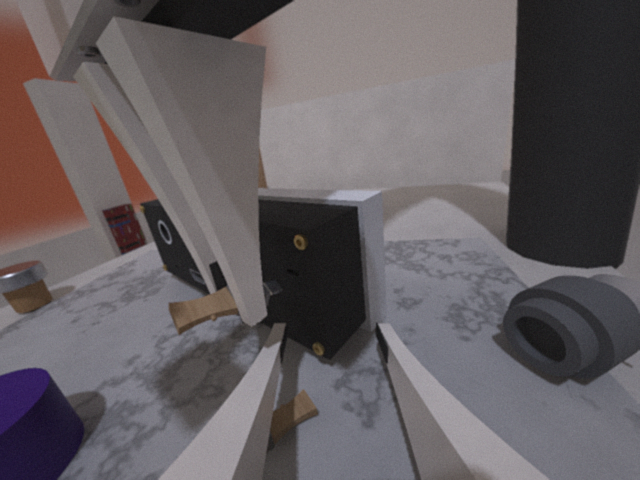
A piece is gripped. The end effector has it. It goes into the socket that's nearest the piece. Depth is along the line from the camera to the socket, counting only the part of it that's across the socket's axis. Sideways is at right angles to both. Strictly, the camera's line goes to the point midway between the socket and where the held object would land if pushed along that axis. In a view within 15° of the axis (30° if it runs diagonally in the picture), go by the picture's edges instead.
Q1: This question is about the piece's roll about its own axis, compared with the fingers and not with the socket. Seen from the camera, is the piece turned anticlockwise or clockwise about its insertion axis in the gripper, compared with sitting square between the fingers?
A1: Clockwise
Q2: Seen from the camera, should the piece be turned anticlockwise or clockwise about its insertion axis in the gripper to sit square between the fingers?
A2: Anticlockwise
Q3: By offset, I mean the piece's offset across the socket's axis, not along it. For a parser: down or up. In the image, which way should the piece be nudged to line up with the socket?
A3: up
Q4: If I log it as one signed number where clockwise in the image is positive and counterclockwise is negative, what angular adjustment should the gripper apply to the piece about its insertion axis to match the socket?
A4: -23°
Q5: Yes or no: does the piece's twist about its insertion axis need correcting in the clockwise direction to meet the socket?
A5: No
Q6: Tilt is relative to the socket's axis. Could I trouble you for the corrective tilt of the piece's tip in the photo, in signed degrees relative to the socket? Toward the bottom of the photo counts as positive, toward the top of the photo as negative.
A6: -14°
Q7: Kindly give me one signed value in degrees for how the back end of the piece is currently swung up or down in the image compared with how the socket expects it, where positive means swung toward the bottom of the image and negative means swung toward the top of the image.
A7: -14°
